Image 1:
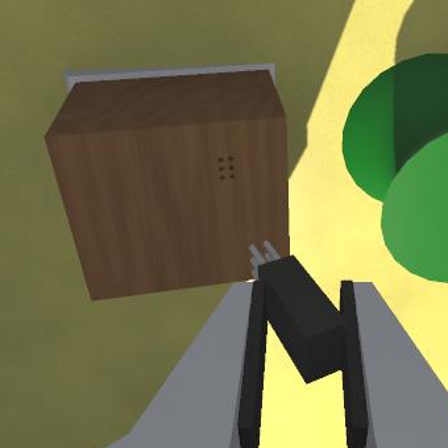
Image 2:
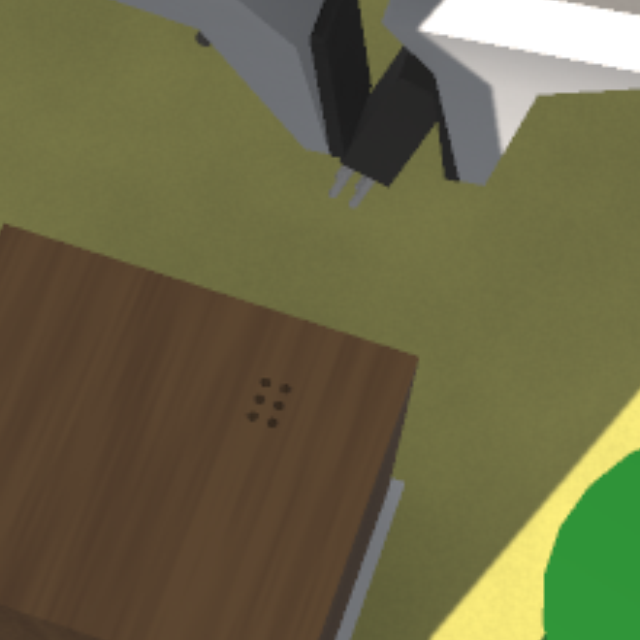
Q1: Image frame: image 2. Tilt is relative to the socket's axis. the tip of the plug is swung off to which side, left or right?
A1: left
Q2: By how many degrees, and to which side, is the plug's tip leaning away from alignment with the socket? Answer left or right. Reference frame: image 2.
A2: 16 degrees, left
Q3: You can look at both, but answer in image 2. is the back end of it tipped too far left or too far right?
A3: right
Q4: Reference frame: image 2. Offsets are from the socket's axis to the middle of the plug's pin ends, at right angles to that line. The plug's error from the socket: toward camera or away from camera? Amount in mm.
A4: Away from camera, 5.3 mm.
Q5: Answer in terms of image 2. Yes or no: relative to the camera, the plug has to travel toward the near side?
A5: Yes
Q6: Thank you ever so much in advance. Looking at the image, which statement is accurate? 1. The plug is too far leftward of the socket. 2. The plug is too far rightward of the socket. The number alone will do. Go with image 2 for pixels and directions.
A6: 2
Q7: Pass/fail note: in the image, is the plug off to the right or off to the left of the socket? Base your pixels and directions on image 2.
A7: Off to the right
